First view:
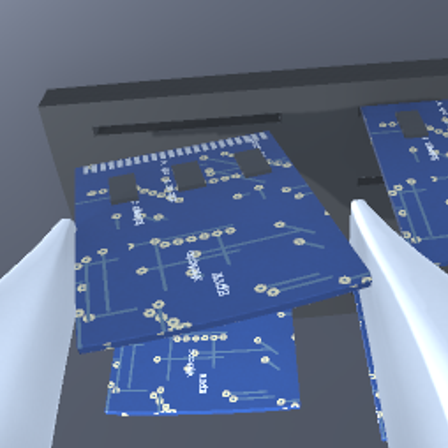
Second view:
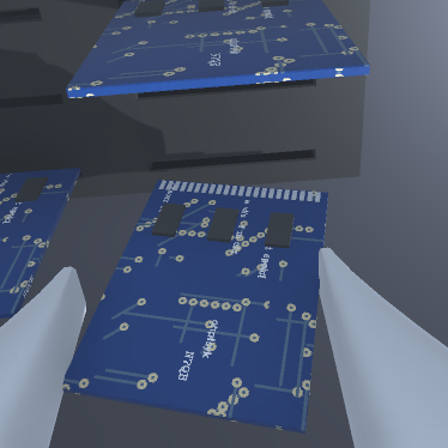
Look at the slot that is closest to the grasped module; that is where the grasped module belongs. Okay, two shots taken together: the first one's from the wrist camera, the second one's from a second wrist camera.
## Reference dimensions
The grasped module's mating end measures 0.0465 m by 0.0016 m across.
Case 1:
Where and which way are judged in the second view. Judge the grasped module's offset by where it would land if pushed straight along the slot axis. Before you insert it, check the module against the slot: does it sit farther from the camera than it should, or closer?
Farther
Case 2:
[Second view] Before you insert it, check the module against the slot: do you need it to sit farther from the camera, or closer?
Closer
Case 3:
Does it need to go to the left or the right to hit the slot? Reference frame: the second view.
left
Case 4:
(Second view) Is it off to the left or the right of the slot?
right
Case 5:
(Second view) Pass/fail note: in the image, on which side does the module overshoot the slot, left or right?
Right
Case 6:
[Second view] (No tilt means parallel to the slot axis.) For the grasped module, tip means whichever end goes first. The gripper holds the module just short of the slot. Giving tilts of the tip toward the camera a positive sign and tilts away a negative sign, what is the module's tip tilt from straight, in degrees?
+9°
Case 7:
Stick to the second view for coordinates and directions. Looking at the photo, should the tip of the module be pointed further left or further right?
It should be pointed further left.
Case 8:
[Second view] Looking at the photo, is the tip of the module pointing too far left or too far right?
It's pointing too far right.
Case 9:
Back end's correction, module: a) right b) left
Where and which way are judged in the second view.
a
